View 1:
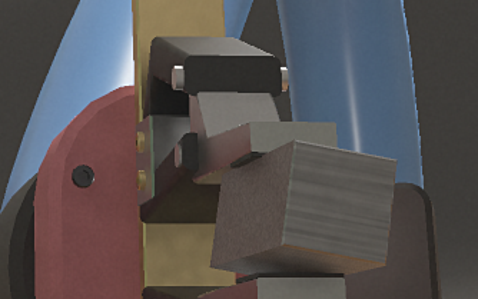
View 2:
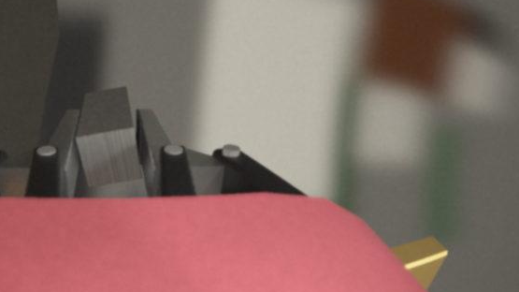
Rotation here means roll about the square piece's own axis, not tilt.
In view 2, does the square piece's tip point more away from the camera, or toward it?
Away

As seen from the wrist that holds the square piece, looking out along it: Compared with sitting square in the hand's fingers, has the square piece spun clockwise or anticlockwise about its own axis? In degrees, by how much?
Anticlockwise, 10°
